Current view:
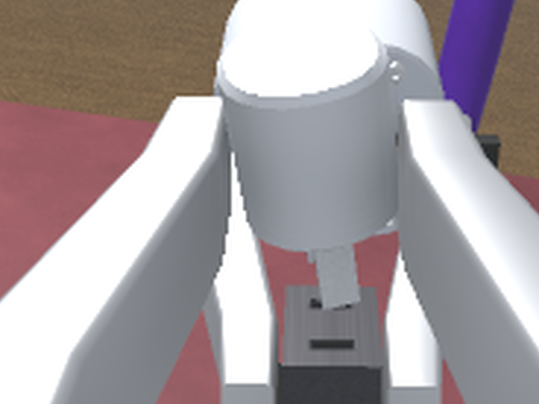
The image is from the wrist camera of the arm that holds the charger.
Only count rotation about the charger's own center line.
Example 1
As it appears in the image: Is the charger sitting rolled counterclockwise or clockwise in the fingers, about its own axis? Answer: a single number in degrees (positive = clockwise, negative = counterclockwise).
-12
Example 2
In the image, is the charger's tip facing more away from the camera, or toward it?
Away
